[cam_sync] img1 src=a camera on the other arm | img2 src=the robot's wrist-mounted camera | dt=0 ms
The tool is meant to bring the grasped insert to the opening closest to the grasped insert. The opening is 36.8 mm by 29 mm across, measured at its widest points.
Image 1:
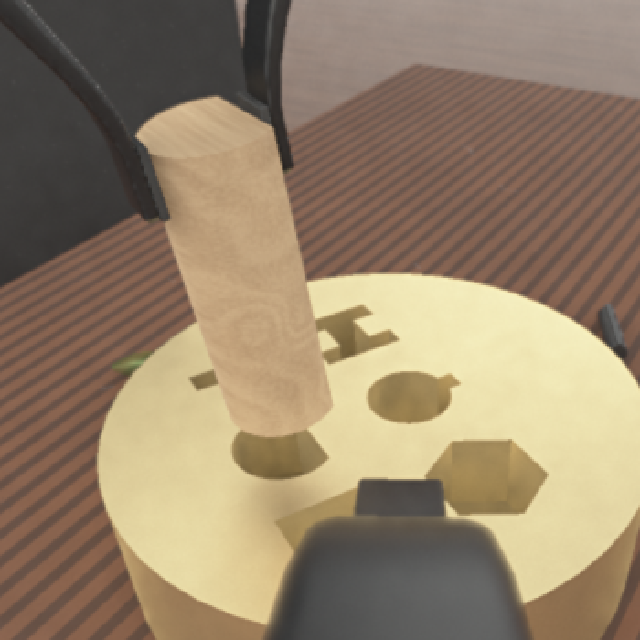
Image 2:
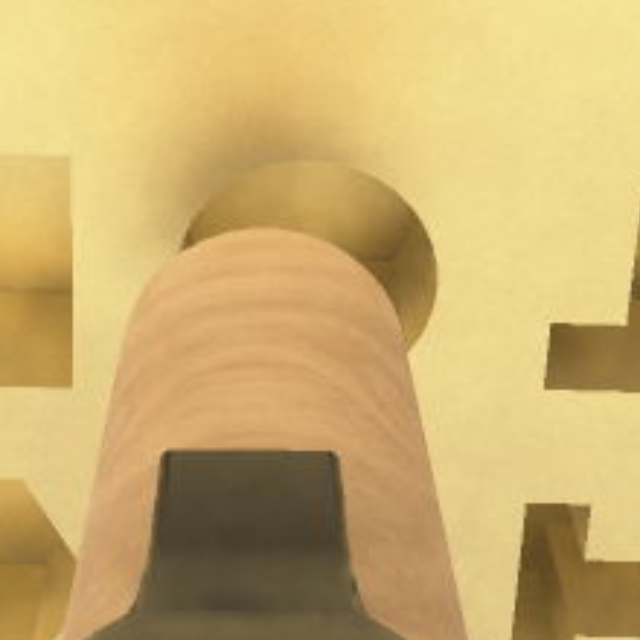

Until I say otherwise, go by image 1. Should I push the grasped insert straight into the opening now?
No. Tilt the grasped insert's tail end 5° right and 2° to the far side, pivoting on its leading end. Twist it 6° clockwise, as seen from its tail end. Move the grasped insert 1.9 mm left and 5.9 mm to the far side. Then slide it straight in.

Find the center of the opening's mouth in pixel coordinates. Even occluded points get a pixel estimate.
x=283, y=443

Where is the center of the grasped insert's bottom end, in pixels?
x=282, y=398

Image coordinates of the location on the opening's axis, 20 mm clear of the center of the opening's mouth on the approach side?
x=277, y=399

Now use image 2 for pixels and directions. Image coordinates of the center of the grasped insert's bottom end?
x=263, y=364

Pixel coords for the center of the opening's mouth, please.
x=306, y=282

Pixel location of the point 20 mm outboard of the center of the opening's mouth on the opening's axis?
x=310, y=349

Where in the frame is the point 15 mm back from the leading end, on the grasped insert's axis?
x=263, y=412

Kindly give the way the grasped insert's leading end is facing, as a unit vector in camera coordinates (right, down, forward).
[0.00, -0.28, 0.96]

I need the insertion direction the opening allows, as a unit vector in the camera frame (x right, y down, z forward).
[0.00, -0.38, 0.93]

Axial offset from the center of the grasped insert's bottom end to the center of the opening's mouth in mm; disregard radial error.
24.6 mm

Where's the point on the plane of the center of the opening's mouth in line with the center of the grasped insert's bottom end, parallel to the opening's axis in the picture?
x=262, y=280

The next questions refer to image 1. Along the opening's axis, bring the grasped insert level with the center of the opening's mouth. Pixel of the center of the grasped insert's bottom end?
x=290, y=453
